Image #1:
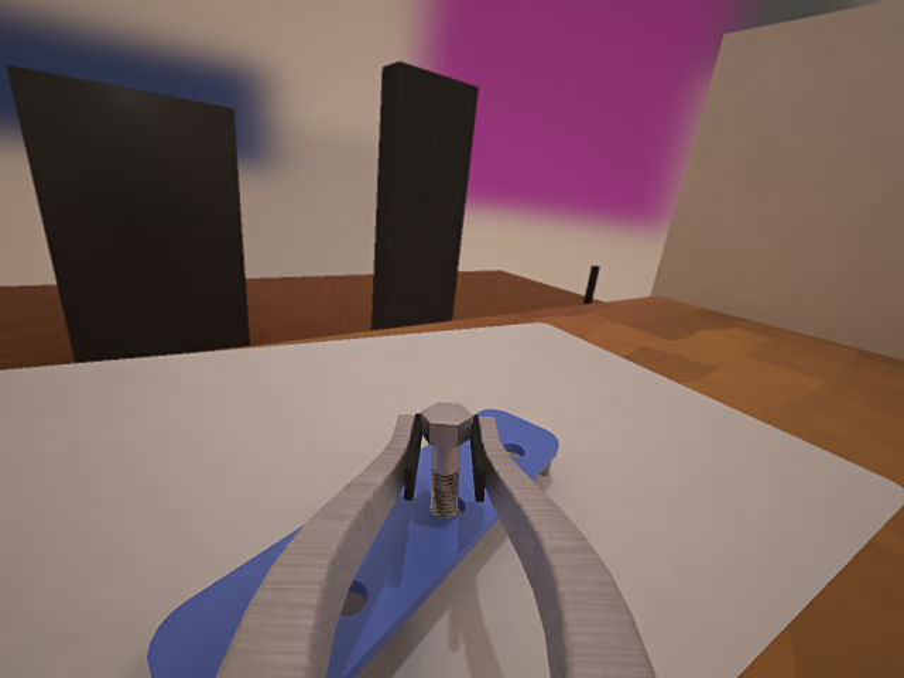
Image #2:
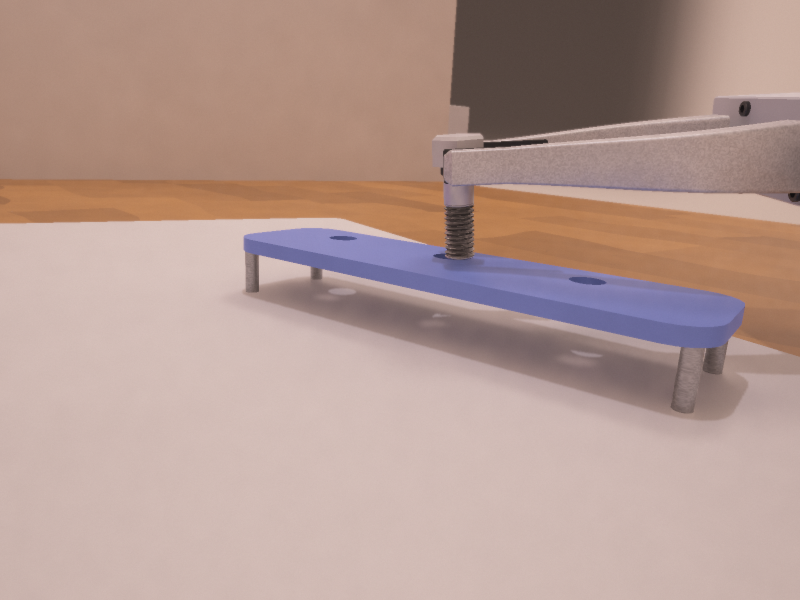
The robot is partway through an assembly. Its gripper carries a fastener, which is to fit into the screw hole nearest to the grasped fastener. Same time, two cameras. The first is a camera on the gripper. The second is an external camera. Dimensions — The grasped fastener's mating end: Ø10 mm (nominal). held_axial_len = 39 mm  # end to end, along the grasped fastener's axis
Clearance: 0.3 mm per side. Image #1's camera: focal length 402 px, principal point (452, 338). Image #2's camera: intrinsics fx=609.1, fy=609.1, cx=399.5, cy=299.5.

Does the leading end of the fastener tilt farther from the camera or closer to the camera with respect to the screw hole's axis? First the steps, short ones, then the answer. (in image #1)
Leading end at (444, 510)
30 mm back along its center line: (446, 434)
If it were straight, that would be at (453, 439)
The difference has a component of 4.4 px farther from the camera
At about 1.68 px/mm, that's 4.4 / 1.68 = 2.6 mm
Its back end leans asin(2.6 / 30) = 5° that way, so its leading end points closer to the camera
Final answer: closer
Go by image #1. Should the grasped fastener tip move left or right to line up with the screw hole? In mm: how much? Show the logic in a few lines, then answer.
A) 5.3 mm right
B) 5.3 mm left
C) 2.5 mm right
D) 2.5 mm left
Leading end at (444, 510), screw hole at (451, 505)
Gap along the axis ≈ 0.7 mm
Pushed straight in, it lands at (443, 511)
Its miss has a component of 6.8 px left
Scale that way ≈ 2.74 px/mm
Offset = 6.8 / 2.74 = 2.5 mm
Final answer: C
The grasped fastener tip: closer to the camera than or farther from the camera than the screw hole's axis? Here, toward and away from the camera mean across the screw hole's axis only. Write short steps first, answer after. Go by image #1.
Image #1: leading end at (444, 510), screw hole at (451, 505)
Image #2: leading end at (459, 256), screw hole at (448, 256)
Let g be the gap along the axis, d the offset away from image #1's camera, and s the offset to the right in image #1
s ≈ -2.5 mm
In image #1 it looks -1.9 mm out along the axis: 0.74 g + 0.67 d + 0.01 s = -1.9
In image #2 it looks 3.6 mm across the axis (right is positive): -1.0 d = 3.6
Solving: g = 0.7 mm, d = -3.6 mm
Final answer: closer
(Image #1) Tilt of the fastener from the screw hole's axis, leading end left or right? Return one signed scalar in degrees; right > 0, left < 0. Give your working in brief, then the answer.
Leading end at (444, 510)
30 mm back along its center line: (446, 434)
If it were straight, that would be at (453, 439)
The difference has a component of 7.5 px left
At about 2.95 px/mm, that's 7.5 / 2.95 = 2.5 mm
Its back end leans asin(2.5 / 30) = 5° that way, so its leading end points right
Final answer: +5
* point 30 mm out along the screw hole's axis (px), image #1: (460, 436)
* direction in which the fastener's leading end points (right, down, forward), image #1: [-0.03, 0.97, 0.25]
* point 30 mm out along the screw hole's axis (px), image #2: (455, 165)
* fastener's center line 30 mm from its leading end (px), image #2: (458, 164)
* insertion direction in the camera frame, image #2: [-0.05, 0.97, 0.25]
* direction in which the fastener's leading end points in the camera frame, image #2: [0.05, 0.95, 0.32]
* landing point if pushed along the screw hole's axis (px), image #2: (459, 258)
